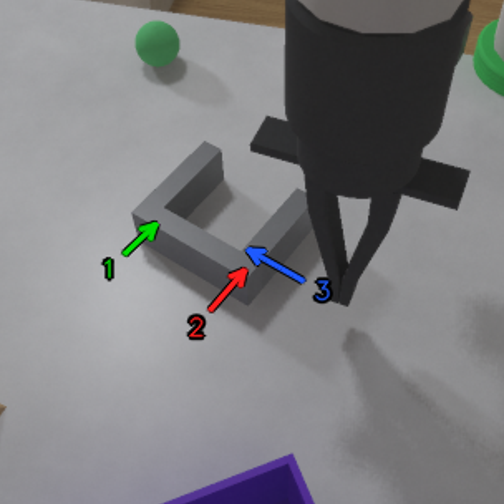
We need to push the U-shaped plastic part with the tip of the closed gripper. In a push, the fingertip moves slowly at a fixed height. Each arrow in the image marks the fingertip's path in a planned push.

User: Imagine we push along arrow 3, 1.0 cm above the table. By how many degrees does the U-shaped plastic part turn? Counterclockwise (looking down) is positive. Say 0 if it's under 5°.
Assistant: 0

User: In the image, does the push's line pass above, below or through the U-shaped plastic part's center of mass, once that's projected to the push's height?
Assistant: Through it

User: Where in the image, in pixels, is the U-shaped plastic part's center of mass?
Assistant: [217, 228]

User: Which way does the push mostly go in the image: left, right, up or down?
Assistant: left

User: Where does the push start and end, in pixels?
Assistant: From [302, 280] to [249, 250]
